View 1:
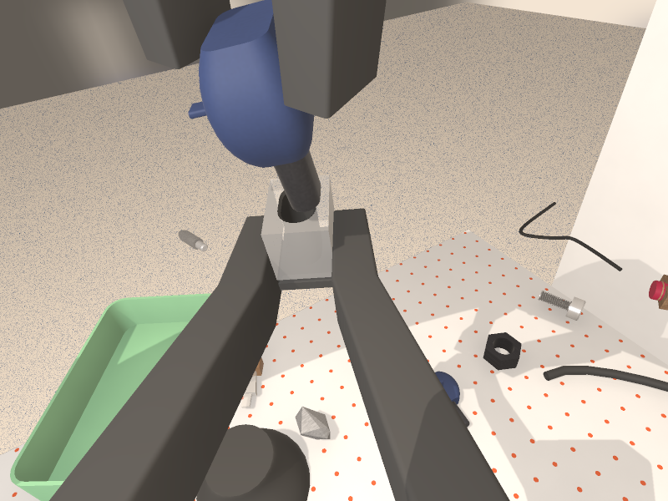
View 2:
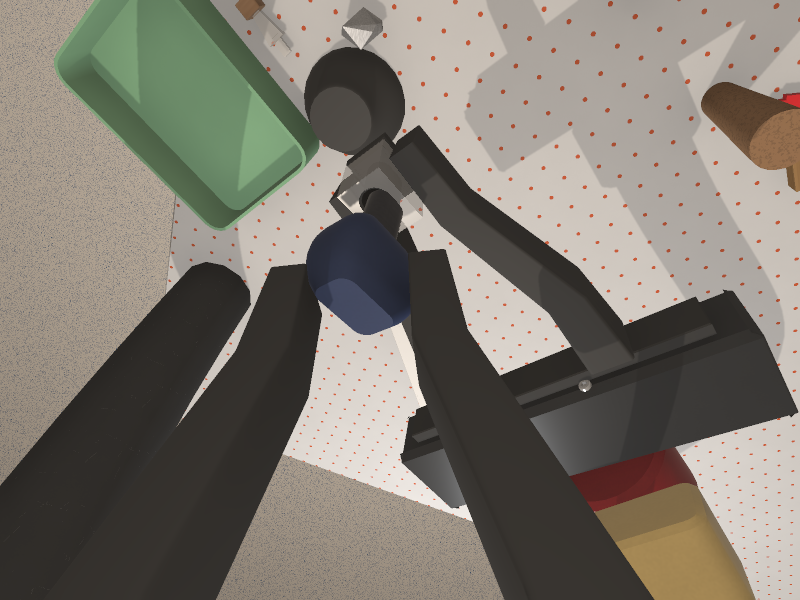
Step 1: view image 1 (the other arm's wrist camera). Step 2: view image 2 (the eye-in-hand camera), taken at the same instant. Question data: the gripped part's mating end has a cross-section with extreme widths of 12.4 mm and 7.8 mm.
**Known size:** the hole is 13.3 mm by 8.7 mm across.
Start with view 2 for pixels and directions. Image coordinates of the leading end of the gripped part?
(386,205)

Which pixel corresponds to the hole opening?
(380,207)

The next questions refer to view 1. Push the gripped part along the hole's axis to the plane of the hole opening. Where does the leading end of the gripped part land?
(307,201)

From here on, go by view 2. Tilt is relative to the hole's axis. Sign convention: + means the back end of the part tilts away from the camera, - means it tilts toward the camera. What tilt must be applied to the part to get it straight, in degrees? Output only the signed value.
-5

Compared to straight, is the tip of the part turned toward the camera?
Yes

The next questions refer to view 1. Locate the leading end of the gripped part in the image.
(306,196)

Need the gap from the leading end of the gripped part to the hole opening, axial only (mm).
2

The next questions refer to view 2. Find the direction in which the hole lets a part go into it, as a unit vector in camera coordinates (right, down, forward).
[0.05, -0.69, 0.72]

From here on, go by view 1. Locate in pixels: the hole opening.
(297,202)

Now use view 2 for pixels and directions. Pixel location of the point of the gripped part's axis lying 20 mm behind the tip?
(372,248)

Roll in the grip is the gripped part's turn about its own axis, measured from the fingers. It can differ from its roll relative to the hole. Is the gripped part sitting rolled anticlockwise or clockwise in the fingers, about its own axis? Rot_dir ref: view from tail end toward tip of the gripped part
anticlockwise

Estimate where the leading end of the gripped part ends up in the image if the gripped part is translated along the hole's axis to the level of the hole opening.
(386,202)

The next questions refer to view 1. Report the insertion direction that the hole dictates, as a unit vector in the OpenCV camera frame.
[0.09, 0.65, 0.76]

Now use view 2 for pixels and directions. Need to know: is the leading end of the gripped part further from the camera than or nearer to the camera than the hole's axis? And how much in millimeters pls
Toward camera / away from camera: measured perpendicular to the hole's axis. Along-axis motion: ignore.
2 mm nearer

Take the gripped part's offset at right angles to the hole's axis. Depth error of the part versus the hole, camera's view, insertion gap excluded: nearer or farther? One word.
nearer

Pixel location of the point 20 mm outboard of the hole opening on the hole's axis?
(374,246)

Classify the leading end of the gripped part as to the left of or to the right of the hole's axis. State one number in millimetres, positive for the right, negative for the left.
2

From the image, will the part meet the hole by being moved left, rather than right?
Yes

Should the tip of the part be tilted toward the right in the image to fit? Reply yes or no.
no

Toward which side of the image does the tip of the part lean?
Right
